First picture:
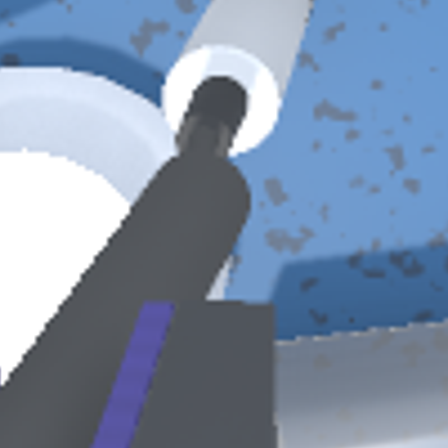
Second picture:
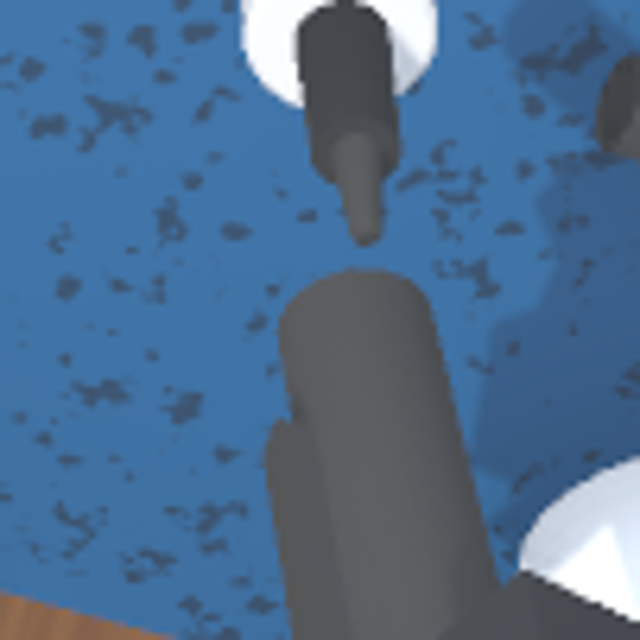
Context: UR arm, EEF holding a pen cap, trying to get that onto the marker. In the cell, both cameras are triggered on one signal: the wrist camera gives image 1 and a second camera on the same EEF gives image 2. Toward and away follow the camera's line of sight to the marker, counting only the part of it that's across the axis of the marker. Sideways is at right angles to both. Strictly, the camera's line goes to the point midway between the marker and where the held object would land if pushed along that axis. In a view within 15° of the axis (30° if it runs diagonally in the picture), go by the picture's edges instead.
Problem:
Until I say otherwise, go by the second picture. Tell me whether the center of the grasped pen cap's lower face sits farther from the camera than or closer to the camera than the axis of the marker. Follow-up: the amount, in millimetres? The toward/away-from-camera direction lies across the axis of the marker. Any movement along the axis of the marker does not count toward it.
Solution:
Farther, 1.8 mm
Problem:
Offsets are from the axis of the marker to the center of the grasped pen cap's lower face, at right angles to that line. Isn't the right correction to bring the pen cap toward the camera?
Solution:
Yes
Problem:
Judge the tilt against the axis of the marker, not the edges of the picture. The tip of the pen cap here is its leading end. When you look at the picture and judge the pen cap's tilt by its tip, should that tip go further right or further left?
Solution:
The tip should go further right.
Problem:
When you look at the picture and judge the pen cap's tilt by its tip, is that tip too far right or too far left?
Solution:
The tip is too far left.
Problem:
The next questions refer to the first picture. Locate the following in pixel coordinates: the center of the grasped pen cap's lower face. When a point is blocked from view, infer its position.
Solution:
[201, 197]
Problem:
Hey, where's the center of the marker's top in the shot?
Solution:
[190, 170]
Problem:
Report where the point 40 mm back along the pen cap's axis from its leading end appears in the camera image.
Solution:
[66, 416]
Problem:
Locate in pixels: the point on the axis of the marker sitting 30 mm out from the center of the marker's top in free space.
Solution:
[127, 311]
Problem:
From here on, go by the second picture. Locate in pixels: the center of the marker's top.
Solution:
[366, 235]
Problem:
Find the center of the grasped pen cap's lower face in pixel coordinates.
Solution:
[354, 325]
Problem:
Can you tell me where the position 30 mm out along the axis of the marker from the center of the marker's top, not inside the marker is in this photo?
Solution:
[410, 583]
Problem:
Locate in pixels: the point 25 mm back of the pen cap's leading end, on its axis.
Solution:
[415, 610]
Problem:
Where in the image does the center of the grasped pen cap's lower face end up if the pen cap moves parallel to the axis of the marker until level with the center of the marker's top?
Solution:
[346, 255]
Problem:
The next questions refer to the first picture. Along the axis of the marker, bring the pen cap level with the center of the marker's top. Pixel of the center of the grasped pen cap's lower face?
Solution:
[211, 171]
